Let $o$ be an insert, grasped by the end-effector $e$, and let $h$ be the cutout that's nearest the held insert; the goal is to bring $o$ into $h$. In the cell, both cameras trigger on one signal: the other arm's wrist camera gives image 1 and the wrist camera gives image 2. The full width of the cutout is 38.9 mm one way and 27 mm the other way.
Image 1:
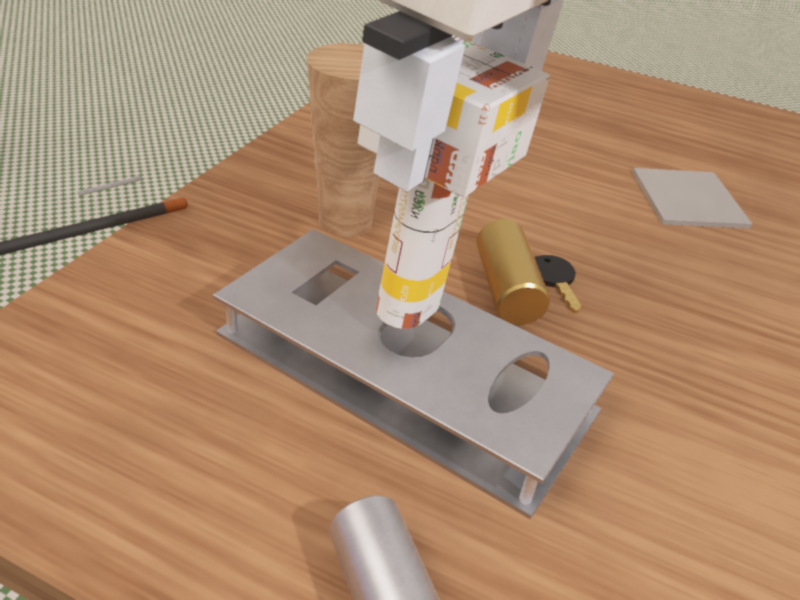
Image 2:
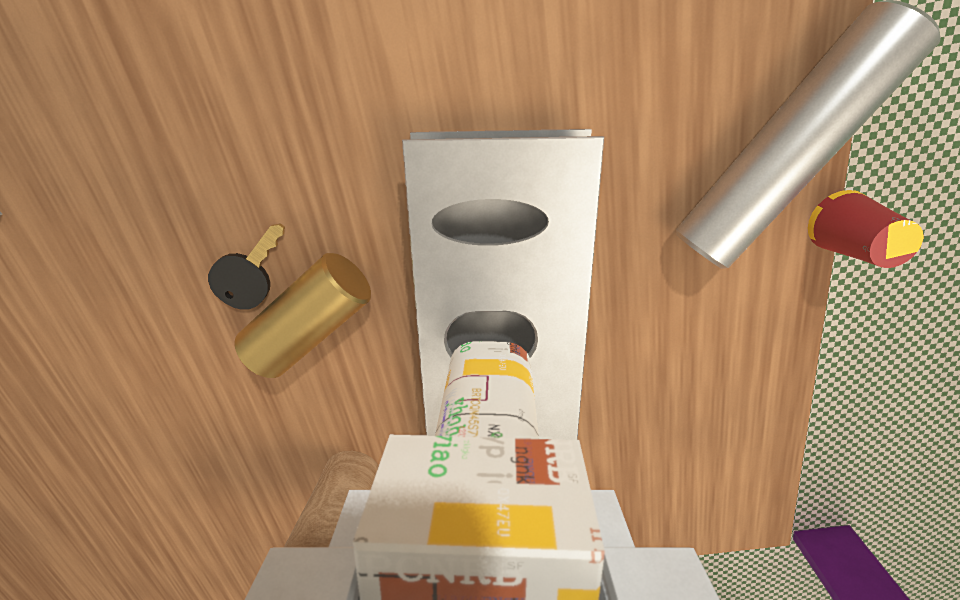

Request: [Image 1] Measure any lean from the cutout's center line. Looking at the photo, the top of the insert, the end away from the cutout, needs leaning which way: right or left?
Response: left

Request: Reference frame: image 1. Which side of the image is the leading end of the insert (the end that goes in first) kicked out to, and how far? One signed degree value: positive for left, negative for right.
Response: 5°

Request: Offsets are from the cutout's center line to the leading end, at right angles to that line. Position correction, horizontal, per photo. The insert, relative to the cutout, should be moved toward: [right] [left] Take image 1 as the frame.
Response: Right

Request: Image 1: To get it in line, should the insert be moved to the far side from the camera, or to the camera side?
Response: To the camera side, 3.4 mm.

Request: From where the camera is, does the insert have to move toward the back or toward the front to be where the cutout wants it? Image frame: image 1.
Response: front
